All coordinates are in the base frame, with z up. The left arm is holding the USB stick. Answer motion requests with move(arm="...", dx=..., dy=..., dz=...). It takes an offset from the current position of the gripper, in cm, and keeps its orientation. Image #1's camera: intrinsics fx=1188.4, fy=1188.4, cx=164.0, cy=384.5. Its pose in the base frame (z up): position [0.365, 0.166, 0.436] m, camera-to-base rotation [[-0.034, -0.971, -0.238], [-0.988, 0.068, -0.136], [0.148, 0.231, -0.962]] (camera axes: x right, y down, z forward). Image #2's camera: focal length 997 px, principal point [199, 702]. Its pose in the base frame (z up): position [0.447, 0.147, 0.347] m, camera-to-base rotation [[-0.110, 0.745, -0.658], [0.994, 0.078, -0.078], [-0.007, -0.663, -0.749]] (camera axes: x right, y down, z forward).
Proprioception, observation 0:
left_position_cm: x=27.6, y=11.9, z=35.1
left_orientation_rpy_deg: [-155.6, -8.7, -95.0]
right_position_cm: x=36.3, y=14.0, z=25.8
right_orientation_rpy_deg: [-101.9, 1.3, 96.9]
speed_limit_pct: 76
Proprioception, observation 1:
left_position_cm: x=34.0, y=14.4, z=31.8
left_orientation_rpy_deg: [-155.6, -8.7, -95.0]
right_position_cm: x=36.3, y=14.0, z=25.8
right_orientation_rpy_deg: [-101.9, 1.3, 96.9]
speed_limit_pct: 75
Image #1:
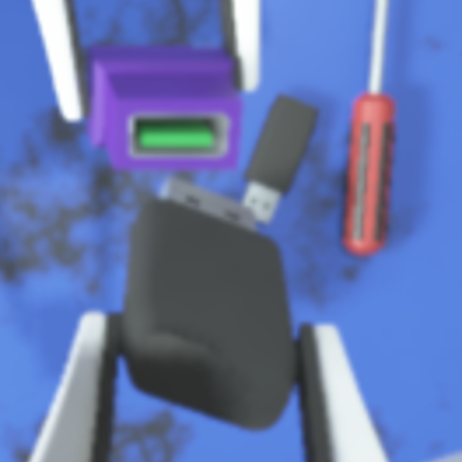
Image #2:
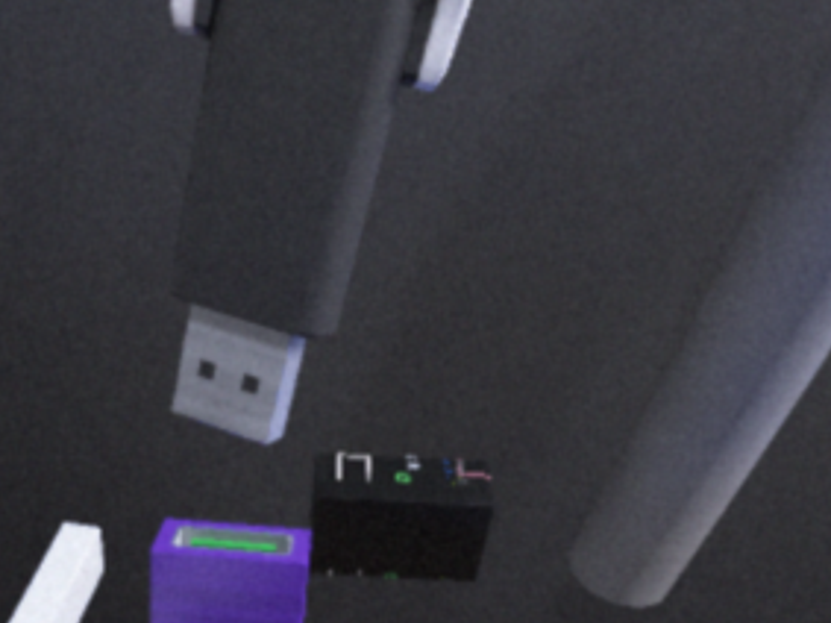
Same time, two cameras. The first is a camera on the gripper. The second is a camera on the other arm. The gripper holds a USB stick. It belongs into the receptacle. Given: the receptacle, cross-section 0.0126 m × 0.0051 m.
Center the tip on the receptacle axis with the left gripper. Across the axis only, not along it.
move(arm="left", dx=0.6, dy=0.2, dz=0.2)
